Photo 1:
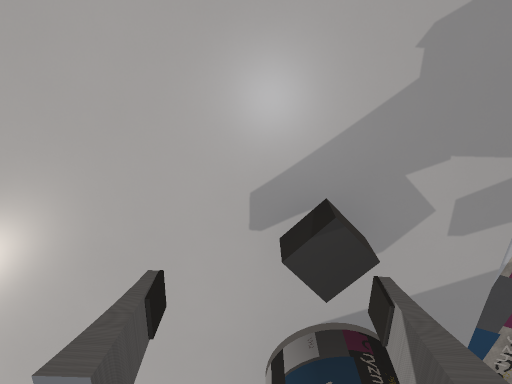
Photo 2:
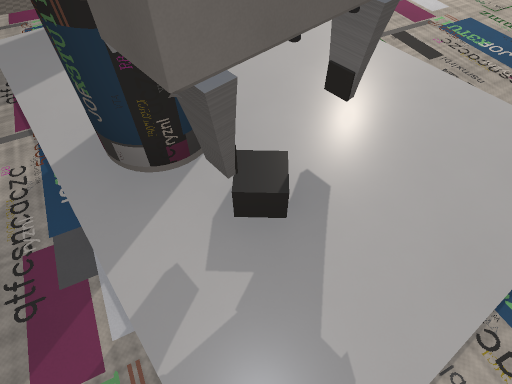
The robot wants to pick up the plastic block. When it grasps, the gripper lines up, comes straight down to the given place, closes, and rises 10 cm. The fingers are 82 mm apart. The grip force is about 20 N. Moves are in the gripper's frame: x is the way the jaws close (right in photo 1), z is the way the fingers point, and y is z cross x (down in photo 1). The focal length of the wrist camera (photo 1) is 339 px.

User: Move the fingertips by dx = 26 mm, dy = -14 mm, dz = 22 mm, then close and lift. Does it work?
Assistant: Yes

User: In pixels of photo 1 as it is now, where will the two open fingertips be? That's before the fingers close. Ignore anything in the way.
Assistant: (235, 233) and (418, 238)

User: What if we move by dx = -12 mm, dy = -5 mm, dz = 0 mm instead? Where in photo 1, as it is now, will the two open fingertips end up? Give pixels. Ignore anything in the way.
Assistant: (133, 276) and (340, 282)

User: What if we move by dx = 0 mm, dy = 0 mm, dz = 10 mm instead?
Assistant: (171, 273) and (363, 279)
